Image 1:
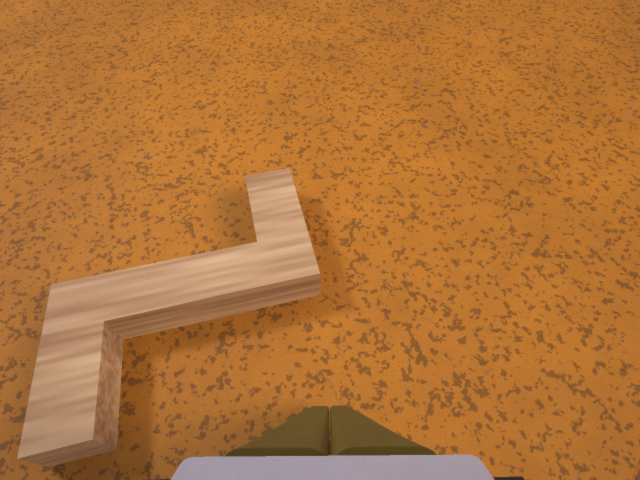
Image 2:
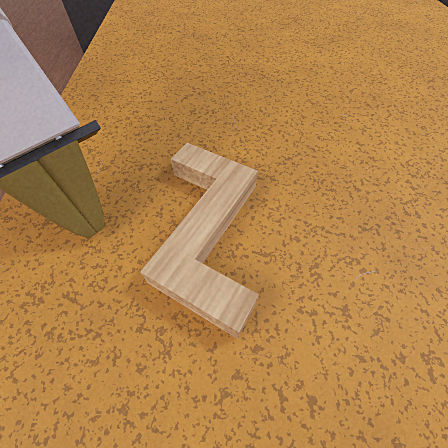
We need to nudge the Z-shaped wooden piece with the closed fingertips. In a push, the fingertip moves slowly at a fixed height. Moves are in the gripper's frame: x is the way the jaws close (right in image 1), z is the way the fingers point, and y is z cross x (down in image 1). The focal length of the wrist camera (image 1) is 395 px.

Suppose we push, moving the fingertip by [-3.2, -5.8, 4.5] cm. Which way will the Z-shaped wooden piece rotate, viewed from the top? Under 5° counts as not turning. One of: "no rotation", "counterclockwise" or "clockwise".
counterclockwise
